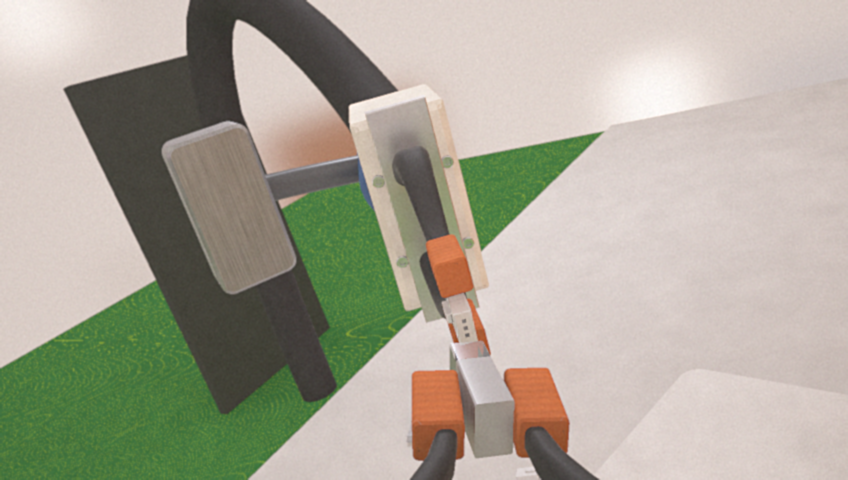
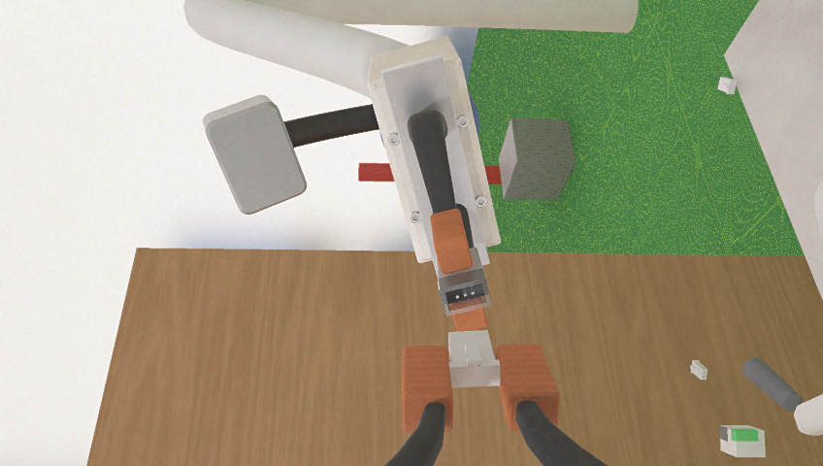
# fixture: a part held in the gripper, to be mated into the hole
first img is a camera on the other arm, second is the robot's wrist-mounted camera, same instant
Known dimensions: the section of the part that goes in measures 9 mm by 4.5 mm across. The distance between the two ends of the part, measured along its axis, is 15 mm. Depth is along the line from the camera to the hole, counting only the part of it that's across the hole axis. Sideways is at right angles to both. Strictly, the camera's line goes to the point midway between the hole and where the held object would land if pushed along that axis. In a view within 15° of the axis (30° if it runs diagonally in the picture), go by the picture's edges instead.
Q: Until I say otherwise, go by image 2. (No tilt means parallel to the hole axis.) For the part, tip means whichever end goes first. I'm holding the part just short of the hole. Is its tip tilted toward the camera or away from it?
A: Toward the camera.
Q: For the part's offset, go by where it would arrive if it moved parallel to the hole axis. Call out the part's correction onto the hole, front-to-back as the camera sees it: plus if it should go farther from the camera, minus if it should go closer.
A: -3 mm
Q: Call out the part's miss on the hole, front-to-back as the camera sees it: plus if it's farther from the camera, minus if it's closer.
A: +3 mm
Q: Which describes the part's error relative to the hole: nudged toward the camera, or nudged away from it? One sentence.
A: It's nudged away from the camera.
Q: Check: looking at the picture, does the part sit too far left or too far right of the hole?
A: Too far left
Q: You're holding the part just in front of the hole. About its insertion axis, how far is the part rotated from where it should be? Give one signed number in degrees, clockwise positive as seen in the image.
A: +12°
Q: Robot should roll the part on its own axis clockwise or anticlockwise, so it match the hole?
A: anticlockwise
